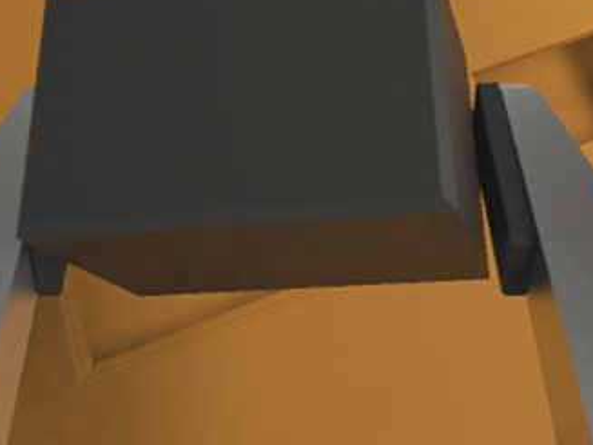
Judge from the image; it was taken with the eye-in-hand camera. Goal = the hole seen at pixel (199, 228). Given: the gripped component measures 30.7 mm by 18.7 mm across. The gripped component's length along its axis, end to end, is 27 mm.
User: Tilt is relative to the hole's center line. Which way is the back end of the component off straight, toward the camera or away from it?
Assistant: Toward the camera, by 6.9°.
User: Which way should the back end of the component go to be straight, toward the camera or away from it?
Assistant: Away from the camera, by 6.9°.
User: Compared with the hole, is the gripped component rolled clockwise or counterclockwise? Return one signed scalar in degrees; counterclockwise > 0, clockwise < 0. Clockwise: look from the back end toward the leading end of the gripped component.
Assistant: -20.7
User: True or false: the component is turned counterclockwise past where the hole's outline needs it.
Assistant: False
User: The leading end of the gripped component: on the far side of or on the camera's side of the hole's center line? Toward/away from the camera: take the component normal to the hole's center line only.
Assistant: Camera's side
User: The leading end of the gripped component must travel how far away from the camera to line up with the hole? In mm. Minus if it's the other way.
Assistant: 5.8
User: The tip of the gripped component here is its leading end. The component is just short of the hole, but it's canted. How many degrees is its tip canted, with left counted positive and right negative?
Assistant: -16.3°
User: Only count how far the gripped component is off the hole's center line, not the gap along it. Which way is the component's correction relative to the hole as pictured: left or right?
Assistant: Left
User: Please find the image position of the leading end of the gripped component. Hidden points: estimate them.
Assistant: (308, 176)
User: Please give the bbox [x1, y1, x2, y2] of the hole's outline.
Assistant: [52, 112, 350, 363]
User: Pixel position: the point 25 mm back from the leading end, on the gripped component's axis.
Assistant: (235, 91)
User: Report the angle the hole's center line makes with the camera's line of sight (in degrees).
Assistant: 16.8°
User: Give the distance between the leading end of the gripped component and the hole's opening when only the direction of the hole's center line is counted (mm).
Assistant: 37.6 mm
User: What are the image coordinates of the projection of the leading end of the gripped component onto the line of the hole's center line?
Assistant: (200, 102)
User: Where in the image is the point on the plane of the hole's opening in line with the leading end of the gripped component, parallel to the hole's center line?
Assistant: (284, 289)
